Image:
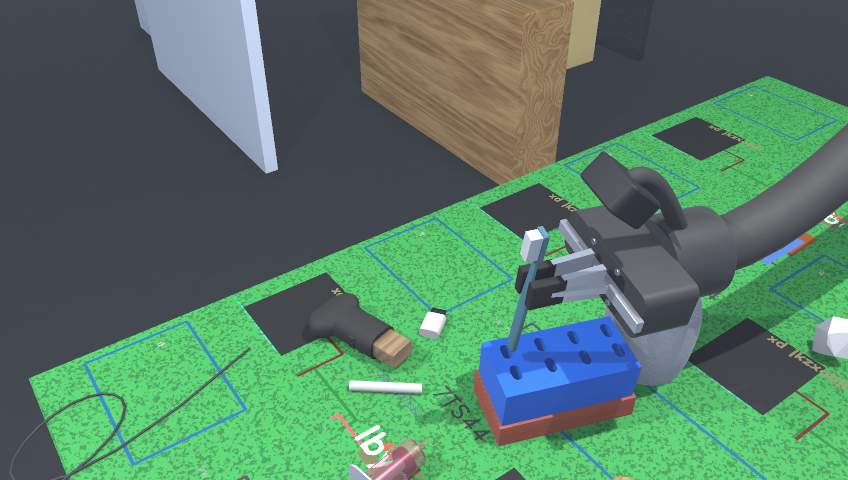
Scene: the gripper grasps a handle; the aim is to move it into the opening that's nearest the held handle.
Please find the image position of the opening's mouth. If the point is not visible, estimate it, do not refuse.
[506, 351]
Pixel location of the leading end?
[510, 348]
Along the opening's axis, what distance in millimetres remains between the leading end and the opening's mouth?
10.6 mm
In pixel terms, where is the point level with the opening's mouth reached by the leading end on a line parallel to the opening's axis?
[509, 357]
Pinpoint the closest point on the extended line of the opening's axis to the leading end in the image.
[507, 342]
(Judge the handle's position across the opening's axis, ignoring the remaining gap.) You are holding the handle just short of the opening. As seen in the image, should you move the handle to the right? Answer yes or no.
No
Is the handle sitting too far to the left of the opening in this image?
No
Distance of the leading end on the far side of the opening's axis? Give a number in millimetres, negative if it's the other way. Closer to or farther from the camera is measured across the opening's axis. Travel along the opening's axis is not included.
-5.5
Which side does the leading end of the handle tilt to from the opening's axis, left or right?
left
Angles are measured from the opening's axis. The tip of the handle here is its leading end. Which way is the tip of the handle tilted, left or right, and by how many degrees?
Left, 4 degrees
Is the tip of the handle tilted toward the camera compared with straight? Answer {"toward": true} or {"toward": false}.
{"toward": false}
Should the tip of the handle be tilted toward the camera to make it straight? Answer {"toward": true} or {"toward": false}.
{"toward": true}
